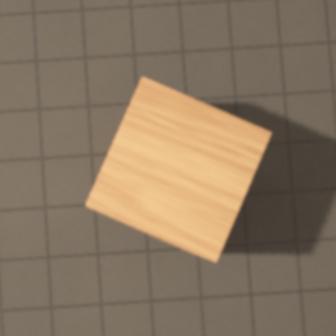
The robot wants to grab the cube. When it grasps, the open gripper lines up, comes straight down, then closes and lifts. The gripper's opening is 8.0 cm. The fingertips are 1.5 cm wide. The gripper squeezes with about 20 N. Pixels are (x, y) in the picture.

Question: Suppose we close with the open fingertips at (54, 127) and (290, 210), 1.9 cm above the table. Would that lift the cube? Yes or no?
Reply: Yes
